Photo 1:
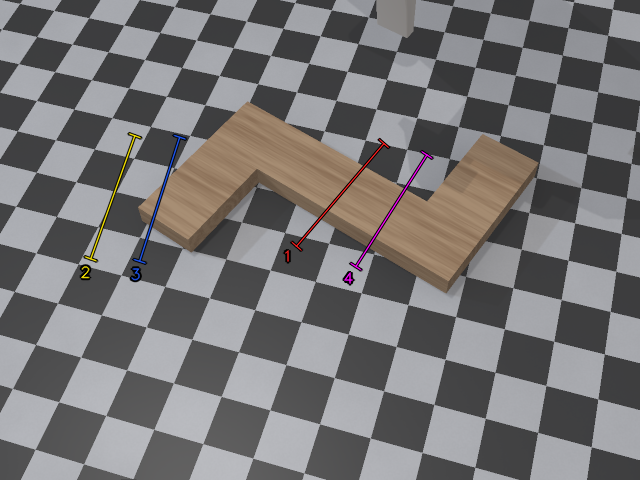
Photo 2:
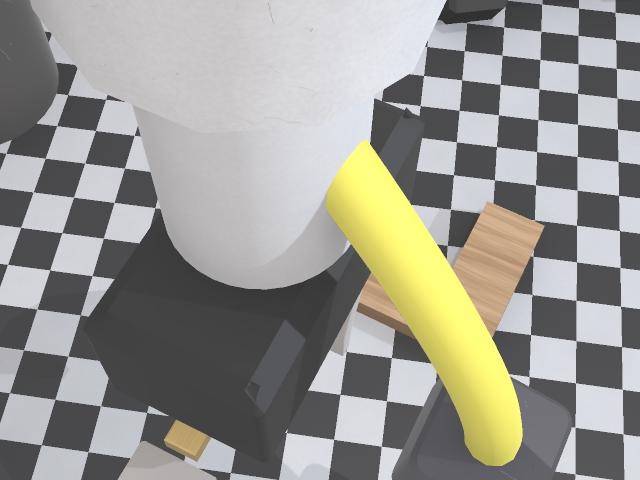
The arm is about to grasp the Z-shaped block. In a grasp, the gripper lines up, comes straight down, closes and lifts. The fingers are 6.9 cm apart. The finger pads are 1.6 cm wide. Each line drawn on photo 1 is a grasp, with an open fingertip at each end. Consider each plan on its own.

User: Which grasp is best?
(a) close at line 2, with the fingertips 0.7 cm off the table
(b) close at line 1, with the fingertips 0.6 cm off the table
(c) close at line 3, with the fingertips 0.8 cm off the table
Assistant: (b)
